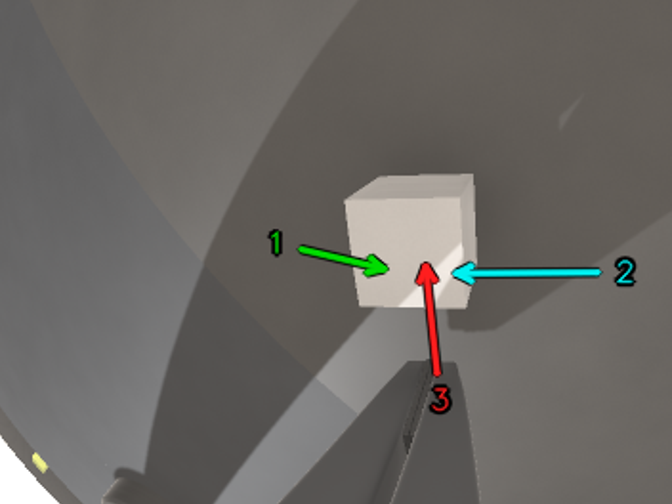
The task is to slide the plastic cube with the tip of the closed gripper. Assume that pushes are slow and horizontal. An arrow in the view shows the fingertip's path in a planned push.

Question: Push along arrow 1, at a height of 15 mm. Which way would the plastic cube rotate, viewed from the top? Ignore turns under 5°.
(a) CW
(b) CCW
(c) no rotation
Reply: b
